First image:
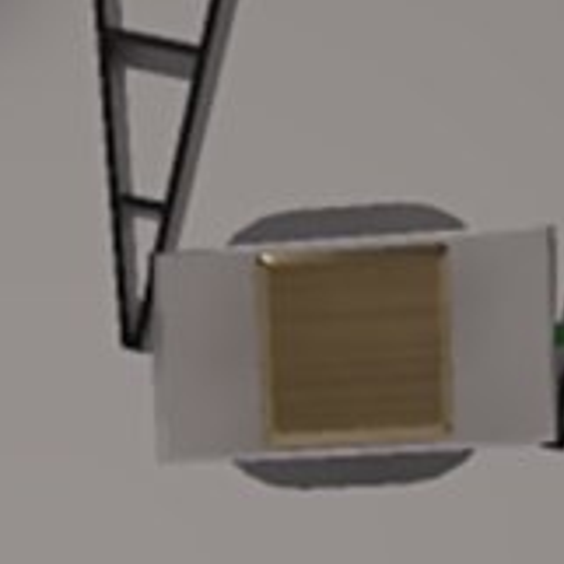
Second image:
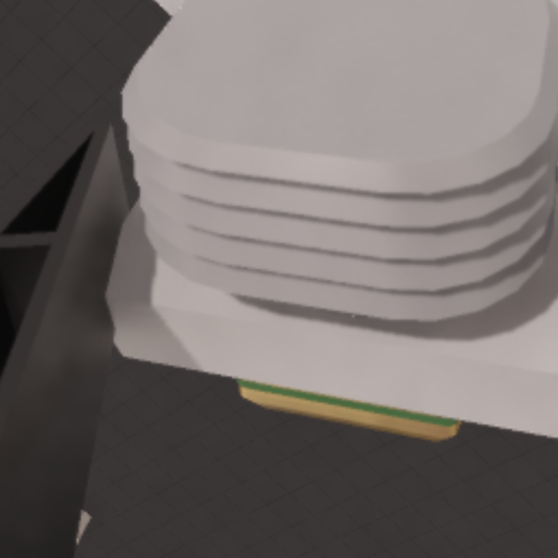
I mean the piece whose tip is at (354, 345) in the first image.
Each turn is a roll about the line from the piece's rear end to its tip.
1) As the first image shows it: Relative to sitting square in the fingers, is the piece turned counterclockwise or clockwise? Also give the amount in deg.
Counterclockwise, 16°
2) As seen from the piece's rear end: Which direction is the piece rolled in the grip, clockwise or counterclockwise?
Clockwise
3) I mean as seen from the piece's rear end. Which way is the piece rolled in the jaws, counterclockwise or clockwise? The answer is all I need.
Clockwise
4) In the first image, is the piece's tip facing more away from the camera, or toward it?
Toward
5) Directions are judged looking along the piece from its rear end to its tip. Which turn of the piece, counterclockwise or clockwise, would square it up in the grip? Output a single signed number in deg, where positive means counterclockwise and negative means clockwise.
16
